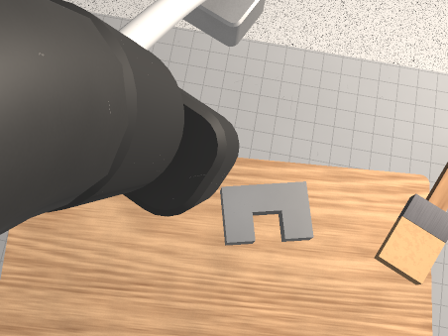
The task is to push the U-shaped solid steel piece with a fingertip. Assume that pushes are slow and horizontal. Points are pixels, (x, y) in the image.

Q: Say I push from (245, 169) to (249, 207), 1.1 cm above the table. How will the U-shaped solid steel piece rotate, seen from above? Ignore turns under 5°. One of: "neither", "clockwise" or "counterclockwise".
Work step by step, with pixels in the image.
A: In the image, it goes mostly down.
The center of mass is at (265, 210).
The push's line passes left of the center of mass.
Pushing down, left of the center of mass, turns it counterclockwise.
Answer: counterclockwise
